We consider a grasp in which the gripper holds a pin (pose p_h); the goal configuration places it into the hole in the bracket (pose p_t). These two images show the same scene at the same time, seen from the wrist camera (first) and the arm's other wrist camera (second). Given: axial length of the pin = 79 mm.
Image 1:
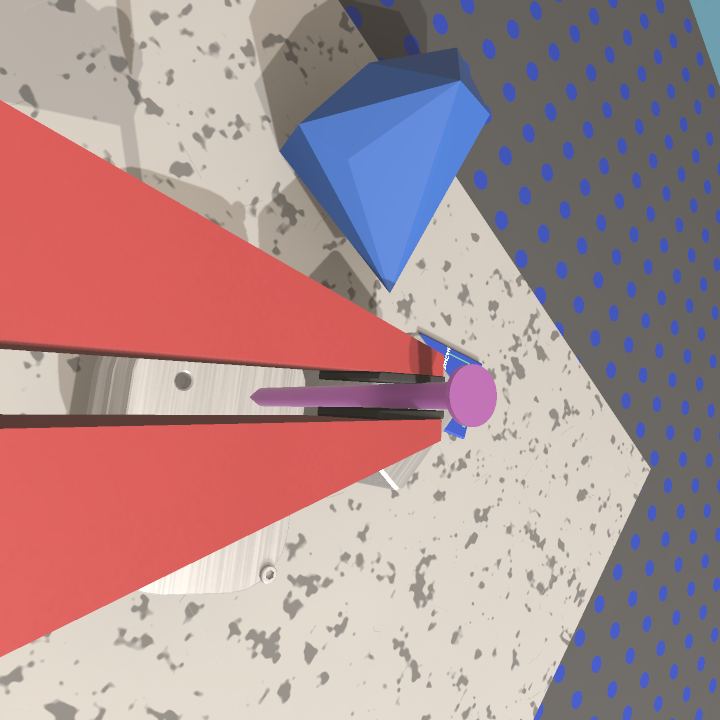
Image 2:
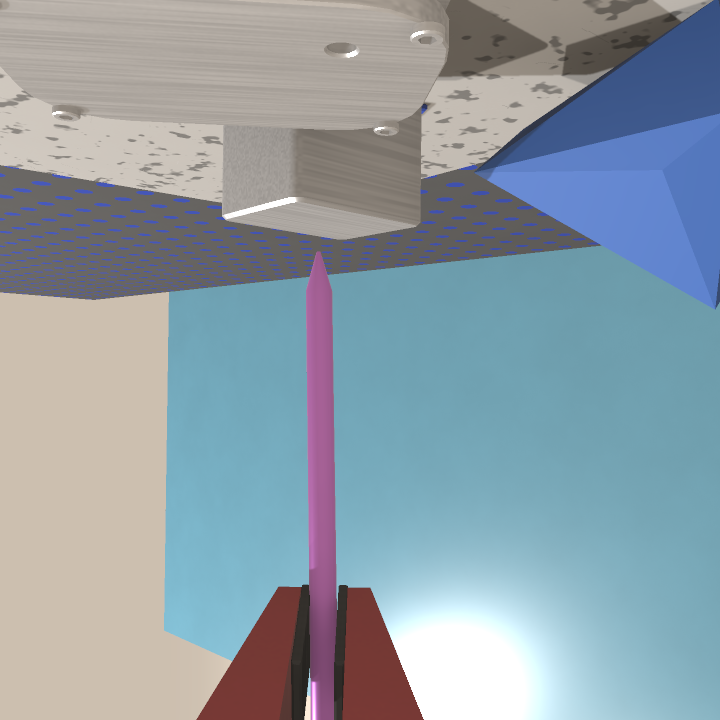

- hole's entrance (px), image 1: (183, 380)
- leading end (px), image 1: (251, 397)
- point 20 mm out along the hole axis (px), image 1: (217, 381)
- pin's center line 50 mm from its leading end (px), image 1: (365, 396)
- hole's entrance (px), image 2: (341, 50)
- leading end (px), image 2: (318, 251)
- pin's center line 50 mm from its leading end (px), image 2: (322, 565)
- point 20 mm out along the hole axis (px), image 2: (340, 176)
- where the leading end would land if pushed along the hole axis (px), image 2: (320, 58)
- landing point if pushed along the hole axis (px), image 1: (194, 393)

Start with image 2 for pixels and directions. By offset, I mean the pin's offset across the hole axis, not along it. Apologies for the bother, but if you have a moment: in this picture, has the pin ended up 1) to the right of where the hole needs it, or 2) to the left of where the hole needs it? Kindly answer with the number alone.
2

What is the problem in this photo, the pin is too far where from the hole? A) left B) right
A

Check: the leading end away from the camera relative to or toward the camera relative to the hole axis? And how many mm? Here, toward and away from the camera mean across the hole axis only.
away, 3 mm

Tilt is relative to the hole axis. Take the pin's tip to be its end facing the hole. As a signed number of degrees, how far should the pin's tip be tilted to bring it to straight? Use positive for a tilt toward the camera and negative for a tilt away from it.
+5°

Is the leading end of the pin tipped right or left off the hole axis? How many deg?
left, 2°

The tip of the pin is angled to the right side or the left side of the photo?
It is angled to the left side.
